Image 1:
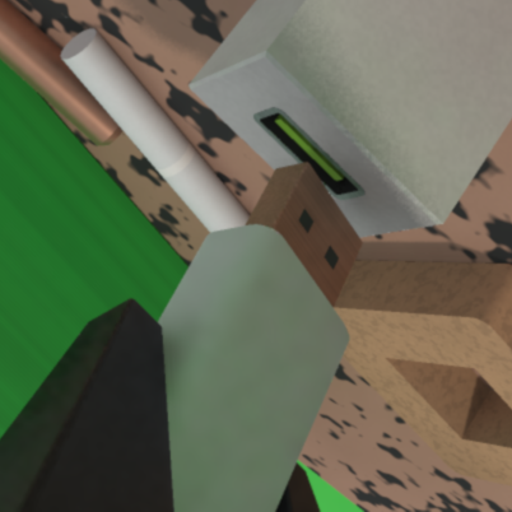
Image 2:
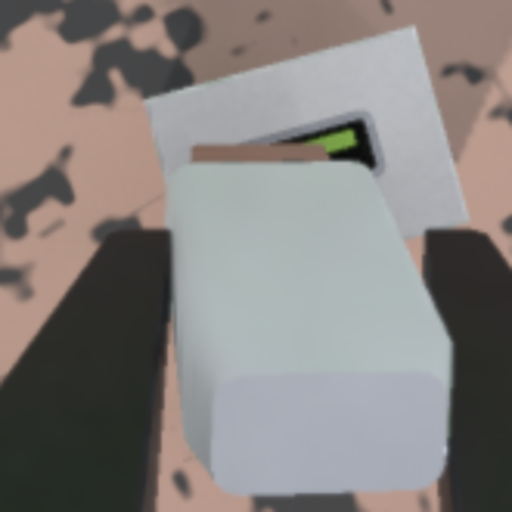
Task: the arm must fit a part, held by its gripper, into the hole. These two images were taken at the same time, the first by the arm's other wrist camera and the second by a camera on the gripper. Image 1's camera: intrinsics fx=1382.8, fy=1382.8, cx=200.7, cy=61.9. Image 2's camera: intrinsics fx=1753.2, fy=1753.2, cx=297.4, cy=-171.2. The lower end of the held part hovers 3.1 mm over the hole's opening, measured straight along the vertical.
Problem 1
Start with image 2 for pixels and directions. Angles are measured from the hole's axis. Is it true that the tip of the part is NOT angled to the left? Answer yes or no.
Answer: no

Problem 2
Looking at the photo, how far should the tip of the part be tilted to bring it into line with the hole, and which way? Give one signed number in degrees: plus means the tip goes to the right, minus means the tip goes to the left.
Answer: 4°

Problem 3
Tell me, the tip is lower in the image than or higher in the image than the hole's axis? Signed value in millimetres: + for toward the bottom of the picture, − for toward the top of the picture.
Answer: 0.6

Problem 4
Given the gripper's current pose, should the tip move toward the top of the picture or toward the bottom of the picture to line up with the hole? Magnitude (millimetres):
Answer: 0.6 mm up

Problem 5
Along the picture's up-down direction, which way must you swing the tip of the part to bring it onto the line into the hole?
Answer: Downward

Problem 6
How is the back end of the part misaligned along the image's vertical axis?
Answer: Tilted down

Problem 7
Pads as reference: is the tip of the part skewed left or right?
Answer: left

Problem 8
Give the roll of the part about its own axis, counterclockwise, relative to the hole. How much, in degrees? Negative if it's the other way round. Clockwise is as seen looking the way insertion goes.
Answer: -15

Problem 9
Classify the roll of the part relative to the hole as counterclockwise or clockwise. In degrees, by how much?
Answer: 15° clockwise
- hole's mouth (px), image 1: (308, 154)
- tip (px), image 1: (320, 204)
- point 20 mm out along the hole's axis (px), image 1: (203, 299)
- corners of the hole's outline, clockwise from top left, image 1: (258, 119), (279, 111), (360, 190), (336, 195)
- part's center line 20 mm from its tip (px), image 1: (250, 345)
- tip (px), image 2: (257, 167)
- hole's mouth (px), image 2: (306, 160)
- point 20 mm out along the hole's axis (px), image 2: (317, 162)
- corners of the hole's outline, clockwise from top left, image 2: (235, 153), (364, 117), (378, 168), (248, 204)
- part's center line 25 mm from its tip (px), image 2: (286, 274)
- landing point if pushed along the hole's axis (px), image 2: (256, 167)
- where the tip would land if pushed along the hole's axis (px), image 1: (335, 183)
